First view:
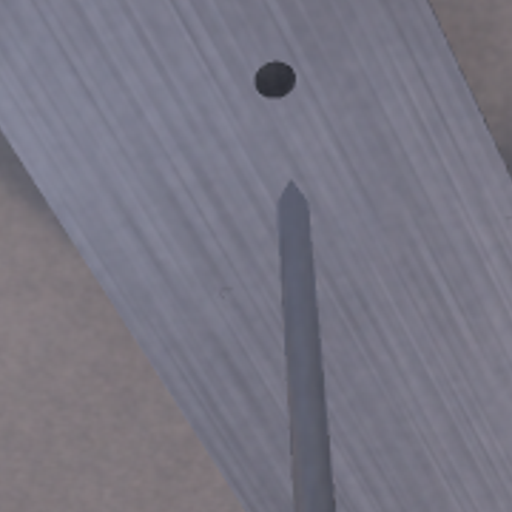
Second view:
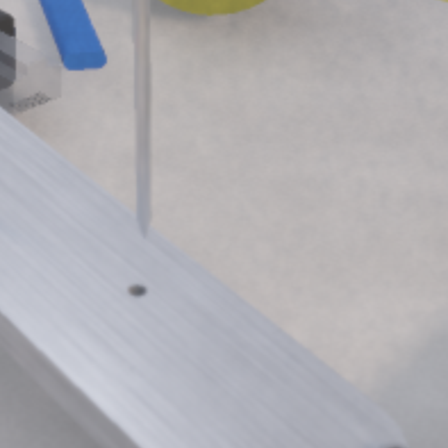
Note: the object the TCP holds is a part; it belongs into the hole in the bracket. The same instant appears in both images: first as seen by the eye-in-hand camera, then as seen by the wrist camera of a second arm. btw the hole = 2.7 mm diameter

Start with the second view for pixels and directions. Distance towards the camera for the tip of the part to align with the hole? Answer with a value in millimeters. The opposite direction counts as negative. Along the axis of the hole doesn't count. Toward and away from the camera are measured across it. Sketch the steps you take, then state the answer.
The second view: leading end at [144, 237], hole at [137, 290]
The first view: leading end at [290, 182], hole at [275, 80]
Let g be the gap along the axis, d the offset away from the second view's camera, and s the offset to the right in the second view
s ≈ 0.6 mm
In the second view it looks 6.6 mm out along the axis: 0.82 g + 0.57 d = 6.6
In the first view it looks 6.3 mm out along the axis: 0.45 g - 0.83 d + 0.33 s = 6.3
Solving: g = 9.6 mm, d = -2.2 mm
So: -2.2
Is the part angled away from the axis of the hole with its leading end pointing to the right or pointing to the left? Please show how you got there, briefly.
Leading end at [144, 237]
30 mm back along its center line: [141, 7]
If it were straight, that would be at [156, 5]
The difference has a component of 14.7 px to the left
At about 9.07 px/mm, that's 14.7 / 9.07 = 1.6 mm
Its back end leans asin(1.6 / 30) = 3° that way, so its leading end points to the right
So: Right
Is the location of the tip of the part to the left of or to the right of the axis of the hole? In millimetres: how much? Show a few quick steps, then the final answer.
Leading end at [144, 237], hole at [137, 290]
Gap along the axis ≈ 9.5 mm
Pushed straight in, it lands at [141, 300]
Its miss has a component of 4.5 px to the right
Scale that way ≈ 7.59 px/mm
Offset = 4.5 / 7.59 = 0.6 mm
So: Right, 0.6 mm
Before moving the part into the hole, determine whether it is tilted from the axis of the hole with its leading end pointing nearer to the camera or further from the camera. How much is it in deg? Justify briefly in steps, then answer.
If it were straight, the part would be seen about 57° from end-on
It's seen about 56° from end-on
Its back end leans 57 - 56 = 1° nearer to the camera, so its leading end points further from the camera
So: Further, 1 deg
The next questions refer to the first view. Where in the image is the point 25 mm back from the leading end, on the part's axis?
[310, 443]
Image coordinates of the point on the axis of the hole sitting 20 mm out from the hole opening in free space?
[306, 242]
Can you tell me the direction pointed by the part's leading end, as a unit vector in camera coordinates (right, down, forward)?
[0.09, -0.54, 0.84]
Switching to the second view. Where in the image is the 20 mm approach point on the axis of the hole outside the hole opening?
[143, 154]
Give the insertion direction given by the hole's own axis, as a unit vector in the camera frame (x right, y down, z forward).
[-0.02, 0.73, 0.68]
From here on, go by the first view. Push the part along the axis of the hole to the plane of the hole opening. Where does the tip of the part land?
[277, 110]
